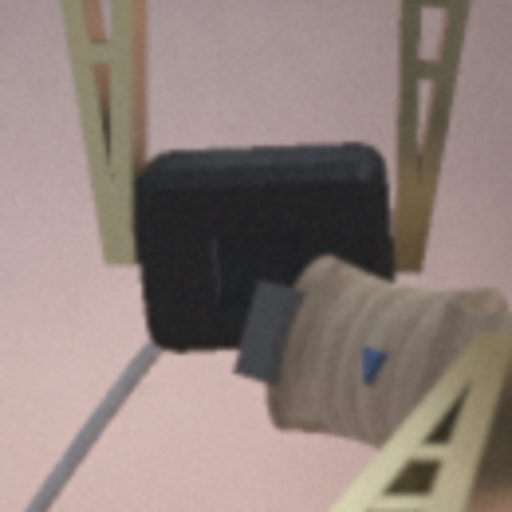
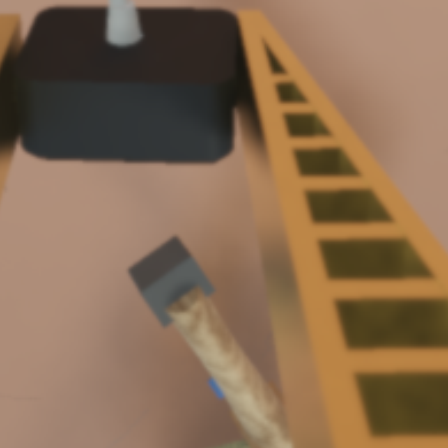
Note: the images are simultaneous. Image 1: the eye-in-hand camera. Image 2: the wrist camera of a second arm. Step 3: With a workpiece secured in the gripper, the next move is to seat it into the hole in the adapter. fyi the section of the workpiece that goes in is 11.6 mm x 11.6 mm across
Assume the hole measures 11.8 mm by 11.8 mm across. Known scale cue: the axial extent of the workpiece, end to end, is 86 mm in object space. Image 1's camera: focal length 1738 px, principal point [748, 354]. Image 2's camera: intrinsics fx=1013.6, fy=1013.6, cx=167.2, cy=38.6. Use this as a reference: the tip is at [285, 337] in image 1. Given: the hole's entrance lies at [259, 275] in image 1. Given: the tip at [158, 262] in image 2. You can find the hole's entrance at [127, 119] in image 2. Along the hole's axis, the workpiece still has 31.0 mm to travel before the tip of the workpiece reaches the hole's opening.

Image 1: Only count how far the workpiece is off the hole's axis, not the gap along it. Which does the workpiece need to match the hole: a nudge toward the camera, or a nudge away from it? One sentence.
It needs a nudge away from the camera.
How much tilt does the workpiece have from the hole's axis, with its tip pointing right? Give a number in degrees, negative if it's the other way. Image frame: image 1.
-28
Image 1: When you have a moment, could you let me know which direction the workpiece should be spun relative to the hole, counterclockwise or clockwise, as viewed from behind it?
Counterclockwise
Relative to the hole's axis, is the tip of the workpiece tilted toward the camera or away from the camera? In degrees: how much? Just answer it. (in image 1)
Away, 13°
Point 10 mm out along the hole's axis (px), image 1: [256, 294]
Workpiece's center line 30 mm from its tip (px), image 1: [416, 373]
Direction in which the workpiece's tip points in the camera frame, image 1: [-0.67, -0.14, 0.73]
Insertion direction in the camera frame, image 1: [-0.21, -0.30, 0.93]
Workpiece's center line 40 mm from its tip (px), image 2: [263, 416]
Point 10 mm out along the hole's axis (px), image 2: [129, 168]
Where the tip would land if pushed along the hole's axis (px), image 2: [153, 120]
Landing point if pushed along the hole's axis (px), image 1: [293, 273]
